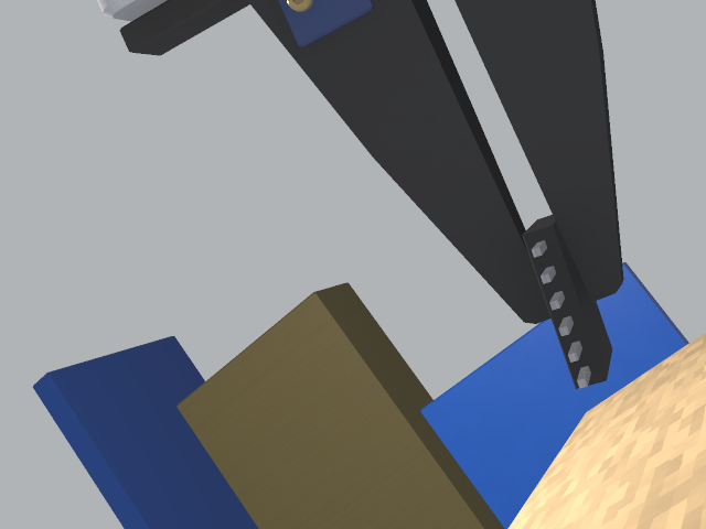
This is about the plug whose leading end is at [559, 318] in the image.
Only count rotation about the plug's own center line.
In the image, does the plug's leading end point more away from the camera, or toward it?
toward
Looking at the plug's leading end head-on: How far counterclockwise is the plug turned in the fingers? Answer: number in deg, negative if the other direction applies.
-5
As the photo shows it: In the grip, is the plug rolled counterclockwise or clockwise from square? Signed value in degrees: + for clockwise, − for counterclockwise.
+5
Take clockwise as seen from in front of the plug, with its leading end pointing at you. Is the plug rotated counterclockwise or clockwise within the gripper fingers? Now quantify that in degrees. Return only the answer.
5° clockwise
